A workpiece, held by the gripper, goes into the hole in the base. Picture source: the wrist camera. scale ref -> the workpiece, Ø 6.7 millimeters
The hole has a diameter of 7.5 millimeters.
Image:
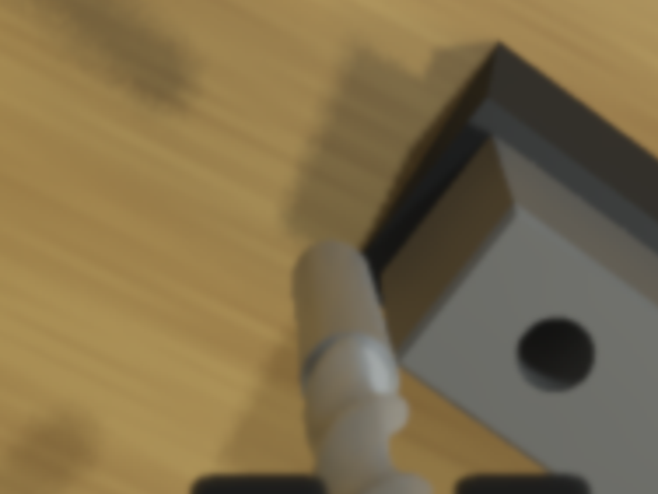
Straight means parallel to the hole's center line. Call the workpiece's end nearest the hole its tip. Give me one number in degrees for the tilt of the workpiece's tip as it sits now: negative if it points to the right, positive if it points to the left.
+3°

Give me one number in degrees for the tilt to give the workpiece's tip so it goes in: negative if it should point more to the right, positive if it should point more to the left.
-3°

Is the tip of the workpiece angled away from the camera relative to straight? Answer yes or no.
yes

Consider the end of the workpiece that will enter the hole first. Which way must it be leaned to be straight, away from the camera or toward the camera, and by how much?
Toward the camera, 8°

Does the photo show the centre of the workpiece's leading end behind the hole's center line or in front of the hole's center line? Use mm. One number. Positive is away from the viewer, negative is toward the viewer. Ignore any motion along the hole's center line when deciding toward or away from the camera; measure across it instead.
-15

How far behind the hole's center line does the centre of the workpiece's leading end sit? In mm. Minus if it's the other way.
-15

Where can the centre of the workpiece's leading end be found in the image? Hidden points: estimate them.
[330, 277]

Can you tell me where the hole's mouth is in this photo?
[555, 355]

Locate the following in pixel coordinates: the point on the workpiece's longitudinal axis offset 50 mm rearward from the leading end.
[359, 436]

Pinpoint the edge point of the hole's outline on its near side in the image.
[549, 317]

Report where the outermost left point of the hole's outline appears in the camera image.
[515, 362]

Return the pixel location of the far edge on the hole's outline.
[561, 392]

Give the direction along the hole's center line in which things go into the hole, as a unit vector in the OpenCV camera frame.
[-0.03, -0.20, 0.98]

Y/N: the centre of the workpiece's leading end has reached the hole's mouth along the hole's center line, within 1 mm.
No

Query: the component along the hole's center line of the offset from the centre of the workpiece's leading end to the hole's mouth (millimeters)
9 mm

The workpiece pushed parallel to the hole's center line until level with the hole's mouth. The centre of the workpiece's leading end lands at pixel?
[329, 242]
